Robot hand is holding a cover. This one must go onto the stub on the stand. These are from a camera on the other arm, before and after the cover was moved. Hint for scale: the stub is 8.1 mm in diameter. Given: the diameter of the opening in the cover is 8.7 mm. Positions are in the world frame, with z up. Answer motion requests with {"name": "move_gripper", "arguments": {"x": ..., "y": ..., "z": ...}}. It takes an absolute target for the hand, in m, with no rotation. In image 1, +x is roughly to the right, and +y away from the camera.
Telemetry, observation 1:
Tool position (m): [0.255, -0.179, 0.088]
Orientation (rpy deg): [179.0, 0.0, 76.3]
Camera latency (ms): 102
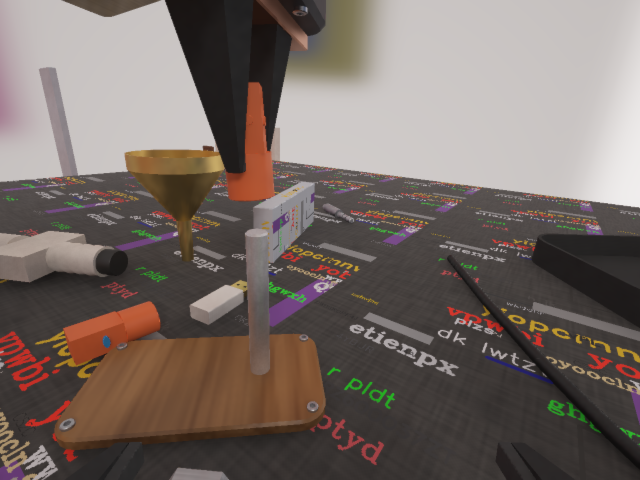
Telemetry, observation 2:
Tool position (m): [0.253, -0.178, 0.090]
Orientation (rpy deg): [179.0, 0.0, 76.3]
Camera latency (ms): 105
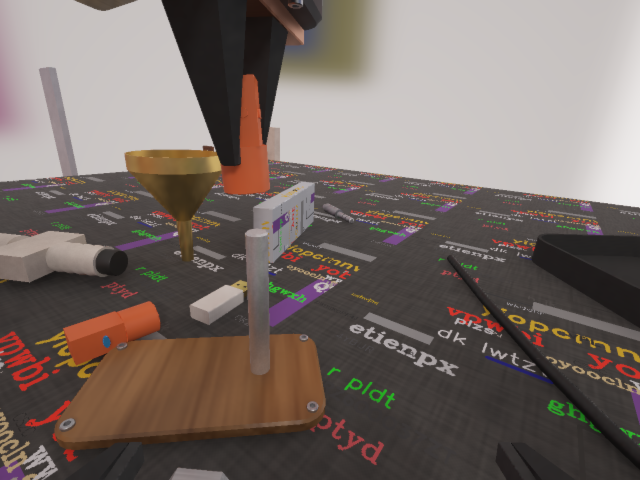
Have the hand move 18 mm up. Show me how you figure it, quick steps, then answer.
Now at [0.253, -0.178, 0.090]
Move by [0.000, 0.000, 0.018]
x: 0.253 + 0.000 = 0.253
y: -0.178 + 0.000 = -0.178
z: 0.090 + 0.018 = 0.108
Answer: {"name": "move_gripper", "arguments": {"x": 0.253, "y": -0.178, "z": 0.108}}
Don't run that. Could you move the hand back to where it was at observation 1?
{"name": "move_gripper", "arguments": {"x": 0.255, "y": -0.179, "z": 0.088}}
